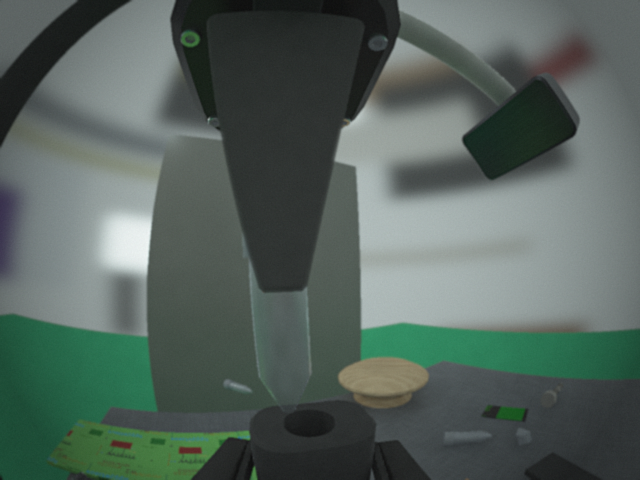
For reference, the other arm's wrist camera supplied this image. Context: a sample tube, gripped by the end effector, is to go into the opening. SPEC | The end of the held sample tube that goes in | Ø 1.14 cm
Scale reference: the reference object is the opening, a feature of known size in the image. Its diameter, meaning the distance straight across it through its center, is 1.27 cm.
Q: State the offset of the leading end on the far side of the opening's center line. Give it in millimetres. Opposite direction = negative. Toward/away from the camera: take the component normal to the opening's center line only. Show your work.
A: Leading end at (288, 409), opening at (309, 422)
Gap along the axis ≈ 4.4 mm
Pushed straight in, it lands at (289, 424)
Its miss has a component of 1.3 px toward the camera
Scale that way ≈ 2.19 px/mm
Offset = 1.3 / 2.19 = 0.6 mm
Final answer: -0.6
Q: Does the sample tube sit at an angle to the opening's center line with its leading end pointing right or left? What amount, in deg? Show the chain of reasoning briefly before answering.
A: Leading end at (288, 409)
20 mm back along its center line: (281, 331)
If it were straight, that would be at (285, 329)
The difference has a component of 4.0 px left
At about 4.75 px/mm, that's 4.0 / 4.75 = 0.8 mm
Its back end leans asin(0.8 / 20) = 2° that way, so its leading end points right
Final answer: right, 2 degrees
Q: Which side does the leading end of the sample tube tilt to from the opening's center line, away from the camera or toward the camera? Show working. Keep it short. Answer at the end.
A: If it were straight, the sample tube would be seen about 59° from end-on
It's seen about 54° from end-on
Its back end leans 59 - 54 = 5° toward the camera, so its leading end points away from the camera
Final answer: away
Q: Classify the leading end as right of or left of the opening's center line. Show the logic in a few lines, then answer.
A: Leading end at (288, 409), opening at (309, 422)
Gap along the axis ≈ 4.4 mm
Pushed straight in, it lands at (289, 424)
Its miss has a component of 19.7 px left
Scale that way ≈ 4.22 px/mm
Offset = 19.7 / 4.22 = 4.7 mm
Final answer: left
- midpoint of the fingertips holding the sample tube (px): (282, 290)
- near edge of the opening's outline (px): (311, 437)
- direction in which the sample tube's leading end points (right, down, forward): [0.04, 1.00, -0.05]
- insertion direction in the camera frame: [0.01, 0.99, -0.13]
